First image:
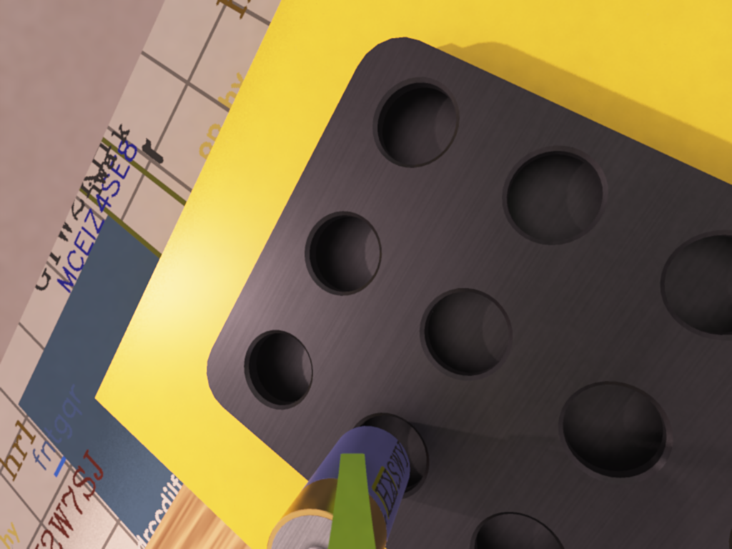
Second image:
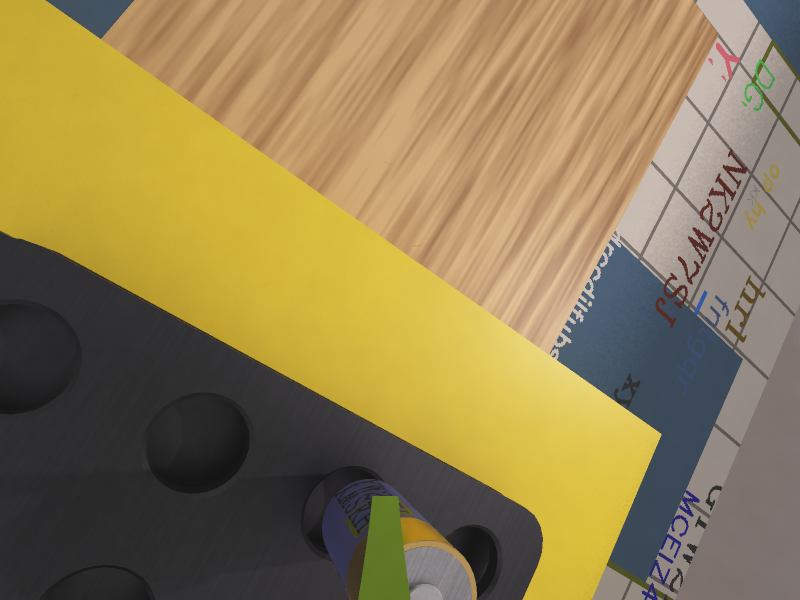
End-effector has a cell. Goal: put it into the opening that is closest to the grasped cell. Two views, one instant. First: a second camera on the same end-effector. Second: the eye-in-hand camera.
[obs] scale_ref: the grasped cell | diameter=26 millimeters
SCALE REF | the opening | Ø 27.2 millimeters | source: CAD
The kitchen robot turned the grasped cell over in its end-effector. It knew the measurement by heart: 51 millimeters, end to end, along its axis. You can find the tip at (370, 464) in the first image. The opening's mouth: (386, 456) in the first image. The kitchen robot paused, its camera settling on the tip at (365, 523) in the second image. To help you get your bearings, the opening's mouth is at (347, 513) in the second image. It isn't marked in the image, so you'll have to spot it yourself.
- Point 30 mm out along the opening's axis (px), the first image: (352, 493)
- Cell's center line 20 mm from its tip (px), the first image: (353, 496)
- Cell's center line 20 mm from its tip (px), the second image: (383, 548)
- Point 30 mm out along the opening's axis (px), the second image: (384, 557)
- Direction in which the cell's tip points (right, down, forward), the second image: [-0.30, 0.05, 0.95]
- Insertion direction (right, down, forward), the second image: [-0.41, -0.02, 0.91]
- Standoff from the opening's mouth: 8.5 mm
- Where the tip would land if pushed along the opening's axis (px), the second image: (355, 512)
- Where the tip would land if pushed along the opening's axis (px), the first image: (379, 455)

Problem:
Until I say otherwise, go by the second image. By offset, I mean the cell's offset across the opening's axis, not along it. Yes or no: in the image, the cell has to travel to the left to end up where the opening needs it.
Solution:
Yes

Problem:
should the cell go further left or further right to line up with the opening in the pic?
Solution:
further left

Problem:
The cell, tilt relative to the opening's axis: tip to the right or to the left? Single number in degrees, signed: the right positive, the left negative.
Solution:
7

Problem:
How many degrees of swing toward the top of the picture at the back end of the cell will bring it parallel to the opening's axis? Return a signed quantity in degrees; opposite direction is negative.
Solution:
-4

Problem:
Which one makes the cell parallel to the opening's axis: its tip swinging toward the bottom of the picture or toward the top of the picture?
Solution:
Up

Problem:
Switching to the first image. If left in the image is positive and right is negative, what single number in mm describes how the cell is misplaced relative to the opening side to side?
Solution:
+2.6 mm

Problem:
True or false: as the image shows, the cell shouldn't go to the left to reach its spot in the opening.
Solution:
True
